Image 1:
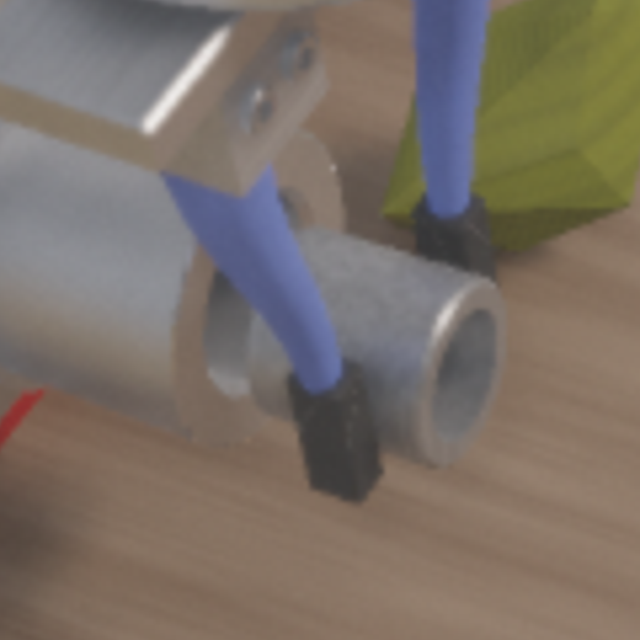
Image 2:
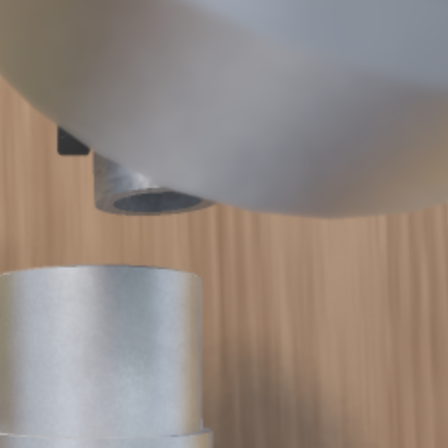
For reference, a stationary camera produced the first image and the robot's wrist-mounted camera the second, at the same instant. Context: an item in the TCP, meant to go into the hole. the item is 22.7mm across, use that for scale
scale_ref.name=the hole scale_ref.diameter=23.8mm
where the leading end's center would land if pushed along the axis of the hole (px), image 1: (205, 288)
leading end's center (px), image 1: (296, 322)
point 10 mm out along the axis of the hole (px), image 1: (331, 318)
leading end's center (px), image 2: (157, 202)
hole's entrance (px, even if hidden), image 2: (96, 280)
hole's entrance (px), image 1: (261, 292)
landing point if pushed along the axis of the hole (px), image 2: (157, 272)
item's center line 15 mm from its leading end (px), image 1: (408, 358)
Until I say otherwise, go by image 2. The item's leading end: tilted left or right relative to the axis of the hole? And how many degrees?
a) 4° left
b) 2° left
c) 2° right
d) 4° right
c
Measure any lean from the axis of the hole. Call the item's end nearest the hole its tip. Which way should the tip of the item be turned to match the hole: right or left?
Left
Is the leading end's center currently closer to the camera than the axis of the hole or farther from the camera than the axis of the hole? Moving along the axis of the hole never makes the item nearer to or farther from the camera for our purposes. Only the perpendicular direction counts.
closer
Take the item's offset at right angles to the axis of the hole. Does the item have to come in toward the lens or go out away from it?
out
